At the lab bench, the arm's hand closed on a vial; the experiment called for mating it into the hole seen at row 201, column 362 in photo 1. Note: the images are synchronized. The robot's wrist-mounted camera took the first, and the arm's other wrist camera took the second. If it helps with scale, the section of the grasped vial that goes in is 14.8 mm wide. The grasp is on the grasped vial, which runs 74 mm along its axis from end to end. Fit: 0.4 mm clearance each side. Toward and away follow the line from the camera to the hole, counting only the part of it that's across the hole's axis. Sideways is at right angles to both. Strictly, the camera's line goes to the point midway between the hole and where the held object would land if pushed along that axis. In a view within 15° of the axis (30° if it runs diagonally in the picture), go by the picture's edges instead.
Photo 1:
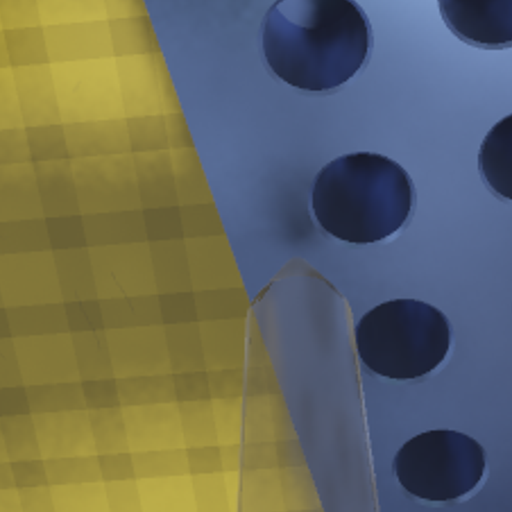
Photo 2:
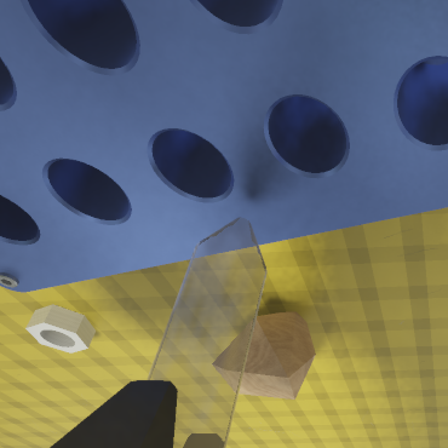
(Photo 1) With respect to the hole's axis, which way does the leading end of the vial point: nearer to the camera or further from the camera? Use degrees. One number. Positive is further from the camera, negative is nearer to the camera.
-1
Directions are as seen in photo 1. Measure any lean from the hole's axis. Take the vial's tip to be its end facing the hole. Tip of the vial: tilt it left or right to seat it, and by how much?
Right by 2°
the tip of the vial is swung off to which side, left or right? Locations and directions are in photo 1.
left
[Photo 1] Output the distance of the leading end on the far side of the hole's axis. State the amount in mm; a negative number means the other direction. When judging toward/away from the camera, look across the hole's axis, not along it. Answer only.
+8.1
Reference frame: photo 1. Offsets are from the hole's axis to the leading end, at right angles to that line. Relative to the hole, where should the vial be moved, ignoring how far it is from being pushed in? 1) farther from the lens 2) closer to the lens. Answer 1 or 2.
2
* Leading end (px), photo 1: (297,267)
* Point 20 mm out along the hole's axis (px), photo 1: (371,274)
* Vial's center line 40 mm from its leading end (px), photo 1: (306,477)
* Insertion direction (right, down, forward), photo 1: [0.01, -0.30, 0.95]
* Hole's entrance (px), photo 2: (191,168)
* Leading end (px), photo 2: (243,224)
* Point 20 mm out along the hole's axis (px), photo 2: (166,233)
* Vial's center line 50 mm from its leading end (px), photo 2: (187,412)
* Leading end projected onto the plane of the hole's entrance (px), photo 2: (247,210)
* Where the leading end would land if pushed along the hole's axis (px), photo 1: (297,250)
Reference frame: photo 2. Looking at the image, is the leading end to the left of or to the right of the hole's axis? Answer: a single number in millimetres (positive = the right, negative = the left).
+12.7
